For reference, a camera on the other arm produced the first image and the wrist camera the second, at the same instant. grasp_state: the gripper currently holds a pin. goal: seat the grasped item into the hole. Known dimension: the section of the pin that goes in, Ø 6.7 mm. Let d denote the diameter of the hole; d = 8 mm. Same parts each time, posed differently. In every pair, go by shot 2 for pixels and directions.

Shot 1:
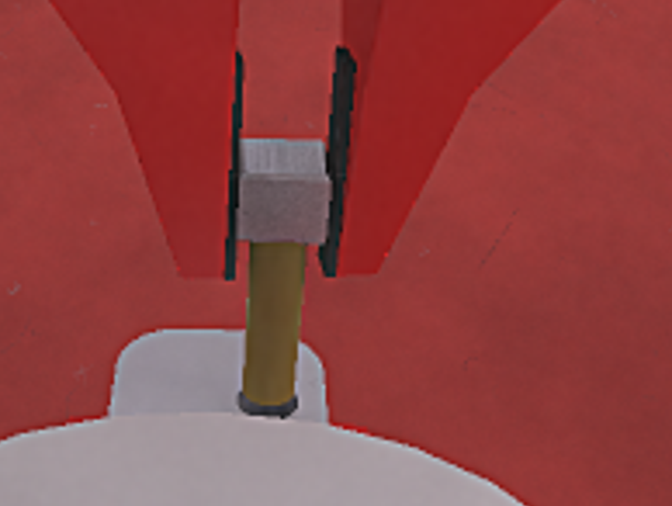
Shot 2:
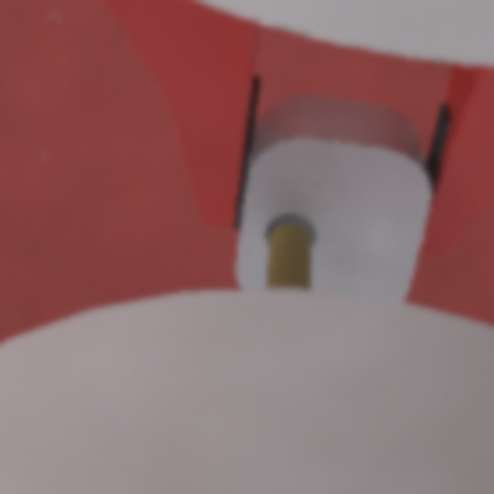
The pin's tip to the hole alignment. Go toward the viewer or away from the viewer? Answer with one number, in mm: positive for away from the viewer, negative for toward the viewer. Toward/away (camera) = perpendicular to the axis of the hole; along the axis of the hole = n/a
0
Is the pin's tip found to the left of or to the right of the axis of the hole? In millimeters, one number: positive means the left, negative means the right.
0
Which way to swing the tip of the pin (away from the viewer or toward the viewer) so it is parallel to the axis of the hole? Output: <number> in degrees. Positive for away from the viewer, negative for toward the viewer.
0
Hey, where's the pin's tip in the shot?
[290, 242]
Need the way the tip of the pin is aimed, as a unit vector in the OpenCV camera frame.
[0.04, -0.57, 0.82]
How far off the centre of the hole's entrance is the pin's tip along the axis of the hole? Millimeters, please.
2 mm

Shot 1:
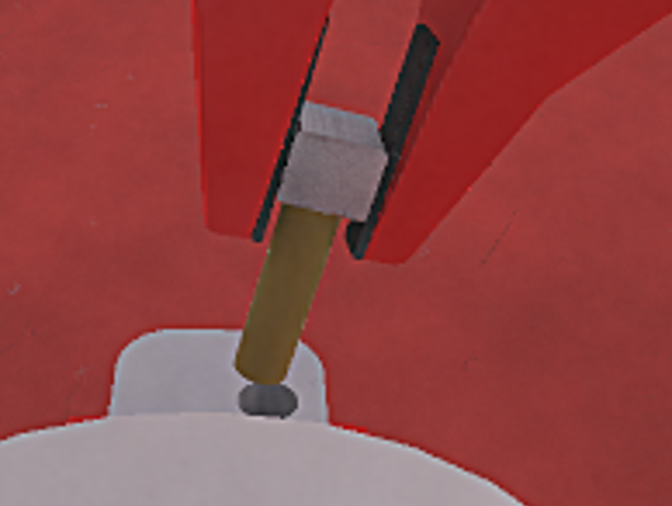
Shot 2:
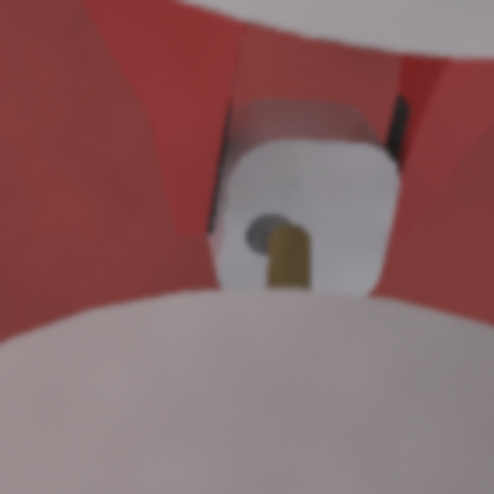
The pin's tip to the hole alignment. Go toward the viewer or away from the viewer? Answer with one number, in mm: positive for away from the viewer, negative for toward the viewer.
3
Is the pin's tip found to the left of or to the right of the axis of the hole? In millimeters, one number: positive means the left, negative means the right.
-3
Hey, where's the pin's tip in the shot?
[290, 242]
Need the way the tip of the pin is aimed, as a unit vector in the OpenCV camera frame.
[0.04, -0.57, 0.82]
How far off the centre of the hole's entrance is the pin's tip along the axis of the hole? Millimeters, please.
8 mm

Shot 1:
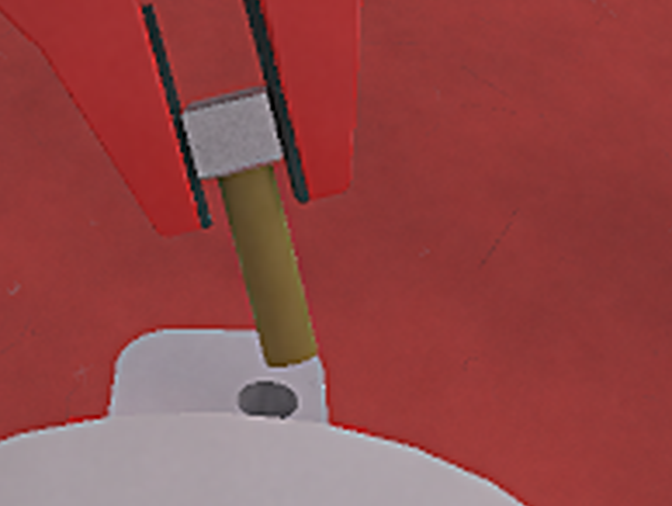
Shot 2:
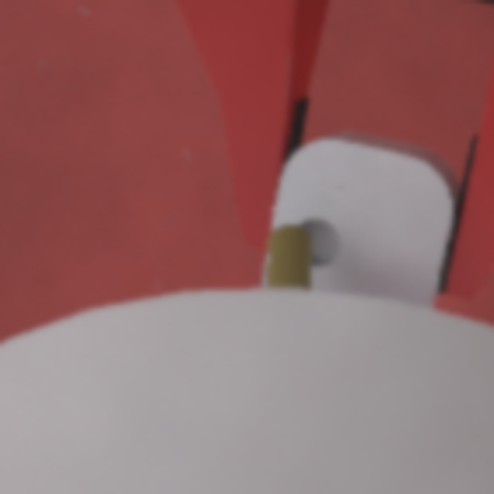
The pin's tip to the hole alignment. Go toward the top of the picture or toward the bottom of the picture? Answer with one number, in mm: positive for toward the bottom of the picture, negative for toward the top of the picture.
1
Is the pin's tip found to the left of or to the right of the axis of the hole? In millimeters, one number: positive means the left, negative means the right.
2
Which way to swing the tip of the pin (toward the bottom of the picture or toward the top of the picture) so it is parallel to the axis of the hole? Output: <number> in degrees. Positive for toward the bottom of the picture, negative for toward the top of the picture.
21
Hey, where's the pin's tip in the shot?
[290, 242]
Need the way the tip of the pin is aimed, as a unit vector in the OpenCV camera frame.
[0.04, -0.57, 0.82]
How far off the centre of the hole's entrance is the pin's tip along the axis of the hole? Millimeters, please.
8 mm

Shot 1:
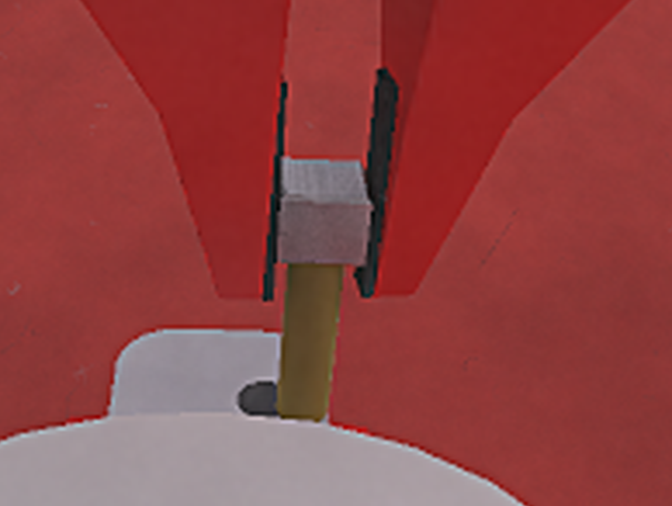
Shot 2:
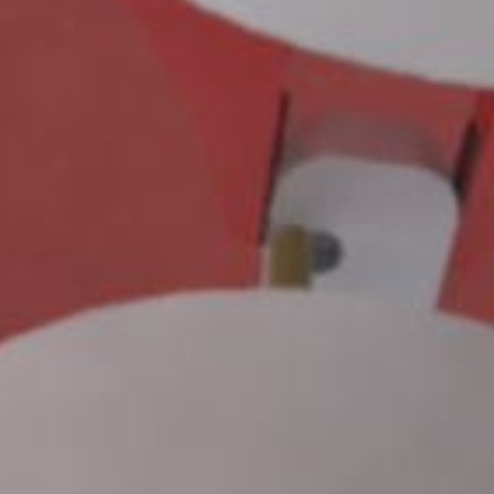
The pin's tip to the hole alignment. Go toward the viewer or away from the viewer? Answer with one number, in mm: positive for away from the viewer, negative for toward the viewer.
2
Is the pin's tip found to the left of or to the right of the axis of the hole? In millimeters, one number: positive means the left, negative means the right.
4
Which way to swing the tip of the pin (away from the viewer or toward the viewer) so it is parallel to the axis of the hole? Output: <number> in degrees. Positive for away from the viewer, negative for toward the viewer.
0
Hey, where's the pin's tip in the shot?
[290, 242]
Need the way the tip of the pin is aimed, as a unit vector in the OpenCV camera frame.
[0.04, -0.57, 0.82]
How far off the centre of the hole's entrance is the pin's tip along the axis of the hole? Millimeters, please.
0 mm

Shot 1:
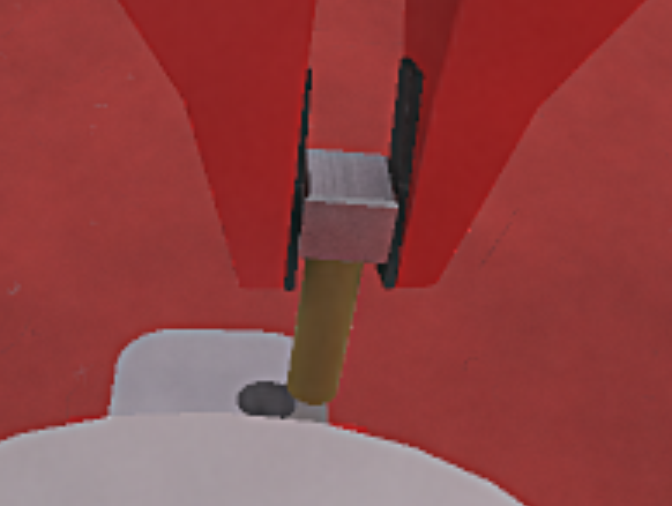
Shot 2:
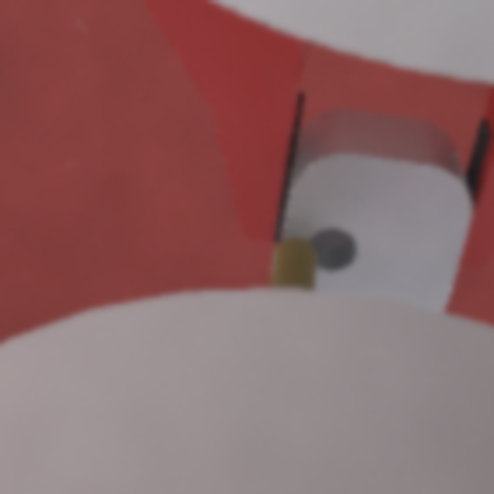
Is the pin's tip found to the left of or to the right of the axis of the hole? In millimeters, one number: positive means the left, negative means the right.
6
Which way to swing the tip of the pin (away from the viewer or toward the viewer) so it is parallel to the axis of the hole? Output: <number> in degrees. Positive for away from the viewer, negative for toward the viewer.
-7
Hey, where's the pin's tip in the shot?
[295, 256]
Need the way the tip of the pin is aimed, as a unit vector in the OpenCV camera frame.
[0.06, -0.46, 0.89]
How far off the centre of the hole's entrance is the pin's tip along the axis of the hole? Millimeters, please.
2 mm

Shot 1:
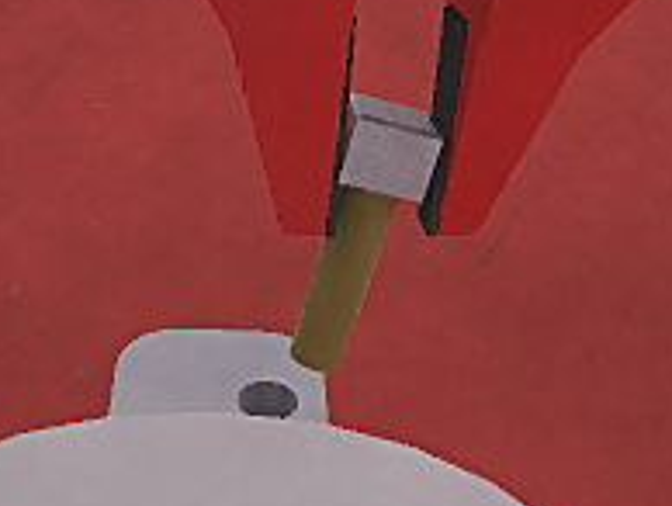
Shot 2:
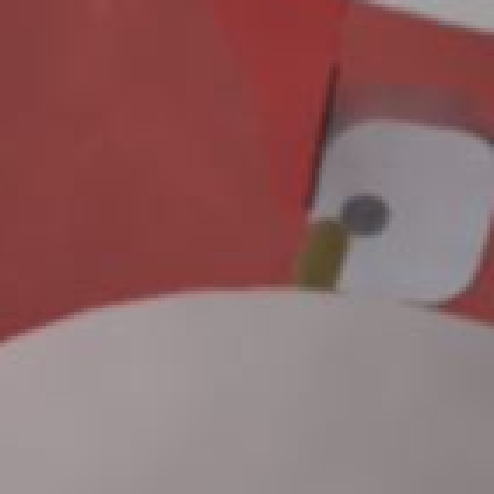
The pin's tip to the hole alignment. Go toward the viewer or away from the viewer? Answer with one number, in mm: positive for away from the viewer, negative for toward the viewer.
1
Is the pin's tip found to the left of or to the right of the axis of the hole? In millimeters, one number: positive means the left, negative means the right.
5
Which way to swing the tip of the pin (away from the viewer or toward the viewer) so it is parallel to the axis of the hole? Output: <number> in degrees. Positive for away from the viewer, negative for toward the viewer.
4
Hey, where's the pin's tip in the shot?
[330, 235]
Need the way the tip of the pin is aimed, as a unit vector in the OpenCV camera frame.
[0.25, -0.62, 0.74]
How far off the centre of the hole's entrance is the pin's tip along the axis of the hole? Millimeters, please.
7 mm
